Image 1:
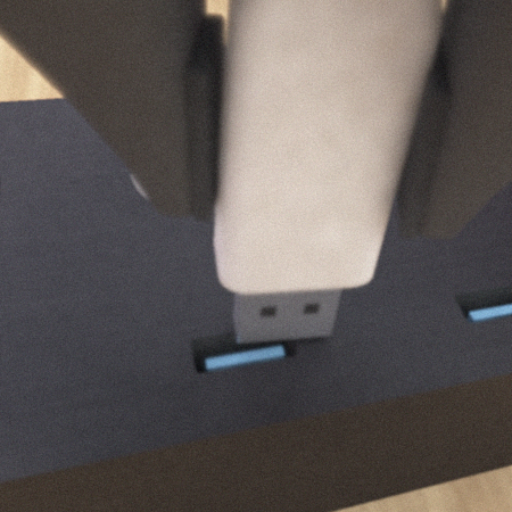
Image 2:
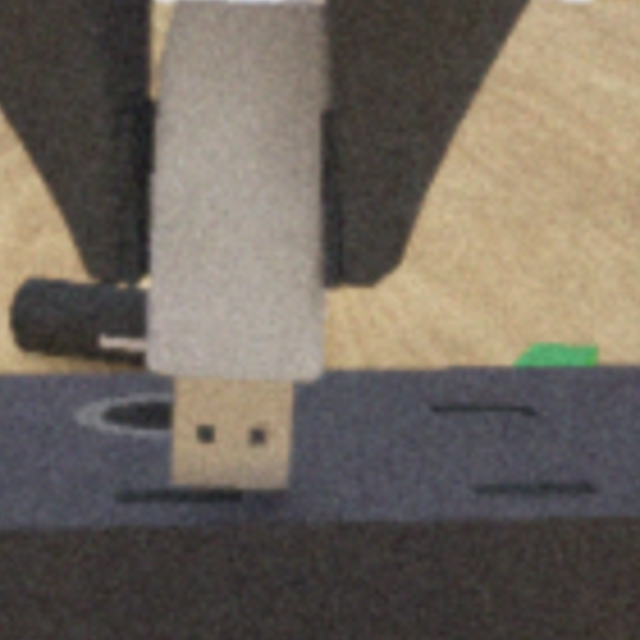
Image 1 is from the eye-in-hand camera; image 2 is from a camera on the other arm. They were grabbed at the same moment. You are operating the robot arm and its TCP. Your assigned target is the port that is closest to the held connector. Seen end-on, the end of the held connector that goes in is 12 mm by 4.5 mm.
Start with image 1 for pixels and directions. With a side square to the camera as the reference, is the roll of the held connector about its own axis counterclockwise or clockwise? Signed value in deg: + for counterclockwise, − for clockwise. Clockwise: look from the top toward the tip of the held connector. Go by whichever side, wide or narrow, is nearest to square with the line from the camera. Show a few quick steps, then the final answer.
Across its tip, its midline runs from x=234, y=330 to x=327, y=322
Square to the camera, that would run from x=235, y=319 to x=328, y=333
So it's rolled about 17° counterclockwise
=> 17
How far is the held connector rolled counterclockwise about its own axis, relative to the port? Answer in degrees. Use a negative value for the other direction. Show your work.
Across its tip, its midline runs from x=234, y=330 to x=327, y=322
Matched to the port, that would run from x=235, y=332 to x=326, y=320
So it's rolled about 4° clockwise
=> -4
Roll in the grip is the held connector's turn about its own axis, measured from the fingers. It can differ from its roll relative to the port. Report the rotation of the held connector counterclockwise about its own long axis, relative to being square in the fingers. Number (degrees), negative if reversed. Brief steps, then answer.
Across its tip, its midline runs from x=234, y=330 to x=327, y=322
Square in the fingers, that would run from x=235, y=320 to x=328, y=332
So it's rolled about 15° counterclockwise
=> 15
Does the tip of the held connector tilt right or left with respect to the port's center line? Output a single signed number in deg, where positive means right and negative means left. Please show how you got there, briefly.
Tip at x=281, y=326
30 mm back along its center line: x=314, y=129
If it were straight, that would be at x=300, y=133
The difference has a component of 13.5 px right
At about 10.17 px/mm, that's 13.5 / 10.17 = 1.3 mm
Its top leans asin(1.3 / 30) = 2° that way, so its tip points left
=> -2
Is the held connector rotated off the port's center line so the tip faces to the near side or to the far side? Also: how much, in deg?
2 deg to the near side
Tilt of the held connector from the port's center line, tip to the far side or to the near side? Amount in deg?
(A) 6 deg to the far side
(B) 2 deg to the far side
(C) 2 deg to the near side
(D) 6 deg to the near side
C
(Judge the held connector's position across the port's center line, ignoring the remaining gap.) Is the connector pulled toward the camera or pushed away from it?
pushed
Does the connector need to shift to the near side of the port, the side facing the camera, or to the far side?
near
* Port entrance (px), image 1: x=244, y=347
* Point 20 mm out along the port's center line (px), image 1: x=248, y=231
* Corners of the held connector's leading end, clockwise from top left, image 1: x=232, y=316, x=323, y=309, x=331, y=336, x=237, y=344
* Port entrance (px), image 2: x=179, y=496
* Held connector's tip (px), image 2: x=229, y=484
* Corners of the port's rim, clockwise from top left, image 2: x=116, y=490, x=240, y=488, x=243, y=501, x=116, y=504
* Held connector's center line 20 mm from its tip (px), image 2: x=238, y=291
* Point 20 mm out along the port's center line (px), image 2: x=177, y=302
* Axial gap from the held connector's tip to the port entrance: 0.6 mm
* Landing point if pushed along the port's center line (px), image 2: x=229, y=490
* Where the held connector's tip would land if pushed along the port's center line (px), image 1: x=281, y=329
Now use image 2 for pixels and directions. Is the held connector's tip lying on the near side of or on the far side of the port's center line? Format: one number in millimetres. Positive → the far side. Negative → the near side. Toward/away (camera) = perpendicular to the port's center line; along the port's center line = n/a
1.9
